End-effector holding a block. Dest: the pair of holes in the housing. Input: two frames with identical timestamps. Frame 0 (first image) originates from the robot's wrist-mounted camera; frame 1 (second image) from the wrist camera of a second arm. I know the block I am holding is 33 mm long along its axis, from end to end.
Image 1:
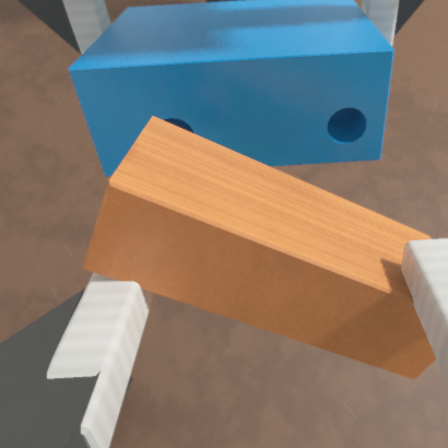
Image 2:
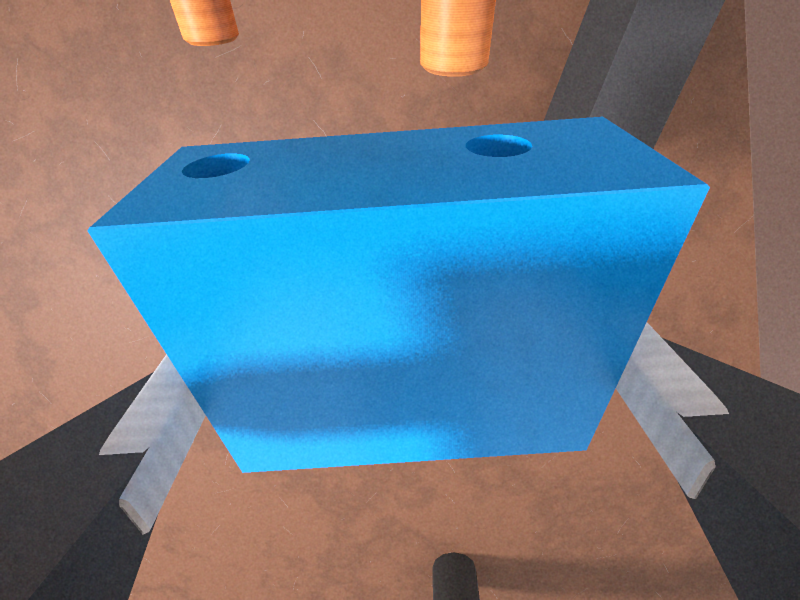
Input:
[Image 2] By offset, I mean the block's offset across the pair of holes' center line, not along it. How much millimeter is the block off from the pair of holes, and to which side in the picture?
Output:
3.0 mm to the left

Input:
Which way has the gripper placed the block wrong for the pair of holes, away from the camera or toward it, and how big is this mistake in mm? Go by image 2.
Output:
Away from the camera, 8.9 mm.

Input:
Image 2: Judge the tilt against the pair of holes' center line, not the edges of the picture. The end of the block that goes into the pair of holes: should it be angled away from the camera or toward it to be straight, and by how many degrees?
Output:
Toward the camera, 5°
